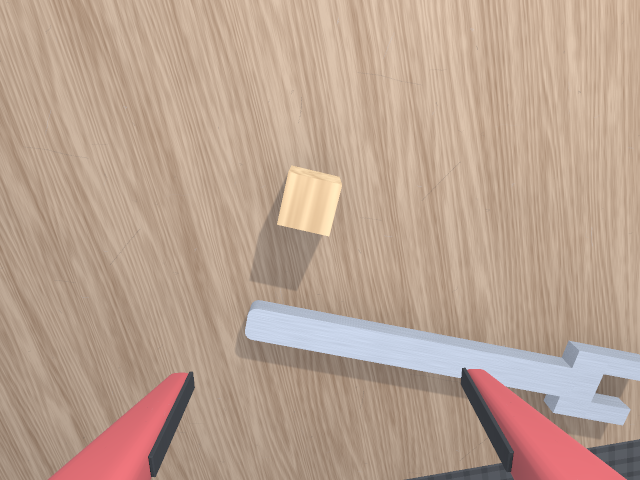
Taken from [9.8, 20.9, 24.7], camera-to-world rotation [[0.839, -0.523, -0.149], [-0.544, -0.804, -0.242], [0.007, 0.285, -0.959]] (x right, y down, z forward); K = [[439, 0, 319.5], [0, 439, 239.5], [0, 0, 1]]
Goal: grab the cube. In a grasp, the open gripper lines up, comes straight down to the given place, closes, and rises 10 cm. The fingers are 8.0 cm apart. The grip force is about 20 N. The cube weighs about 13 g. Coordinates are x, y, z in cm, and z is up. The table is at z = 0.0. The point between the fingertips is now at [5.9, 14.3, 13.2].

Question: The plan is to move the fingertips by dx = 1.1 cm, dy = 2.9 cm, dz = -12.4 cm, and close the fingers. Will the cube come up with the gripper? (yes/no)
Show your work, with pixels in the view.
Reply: Open fingertips: [237, 198] and [382, 196]
Their height above the table: 0.8 cm
Way in: clear.
The fingers overlap it by 1.9 cm from their tips.
Width at the pads: 2.9 cm
Once gripped, the pads press on it about 15° from head-on.
Weight: about 13 g
Center of mass: [309, 199], 0.1 cm horizontally from the middle of where it's gripped
The pads can hold that.
Answer: yes
